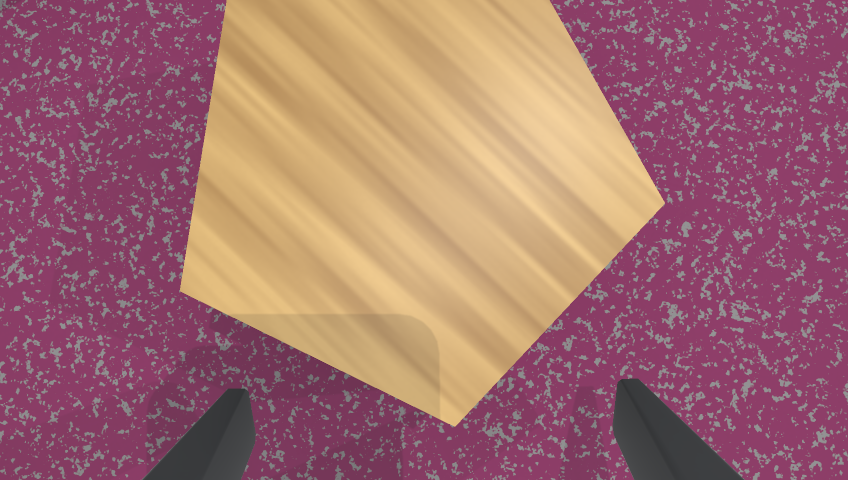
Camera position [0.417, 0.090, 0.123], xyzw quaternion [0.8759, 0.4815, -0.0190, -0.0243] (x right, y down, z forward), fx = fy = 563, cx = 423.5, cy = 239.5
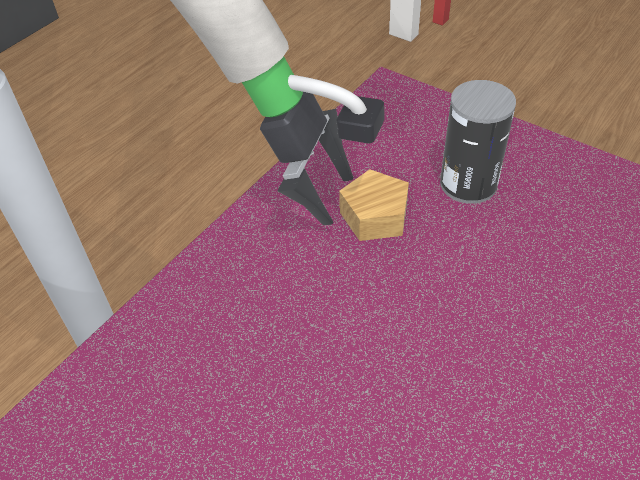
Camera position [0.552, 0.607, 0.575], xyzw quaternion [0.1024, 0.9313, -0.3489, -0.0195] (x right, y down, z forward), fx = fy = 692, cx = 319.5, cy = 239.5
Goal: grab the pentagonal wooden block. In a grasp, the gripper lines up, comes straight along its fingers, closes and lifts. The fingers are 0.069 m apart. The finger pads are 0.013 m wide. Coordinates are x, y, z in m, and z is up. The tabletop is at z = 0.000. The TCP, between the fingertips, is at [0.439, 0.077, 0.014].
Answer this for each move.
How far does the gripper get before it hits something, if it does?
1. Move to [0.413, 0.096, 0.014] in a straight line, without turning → About 0.016 m
